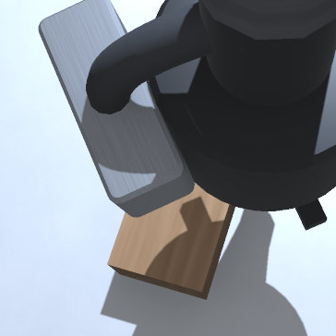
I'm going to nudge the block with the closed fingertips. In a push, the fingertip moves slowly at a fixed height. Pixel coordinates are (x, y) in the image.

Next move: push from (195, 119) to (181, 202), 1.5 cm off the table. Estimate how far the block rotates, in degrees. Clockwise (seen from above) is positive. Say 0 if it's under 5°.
0

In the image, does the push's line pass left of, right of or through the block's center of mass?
Through it

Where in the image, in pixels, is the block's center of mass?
(176, 230)

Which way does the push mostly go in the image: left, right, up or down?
down
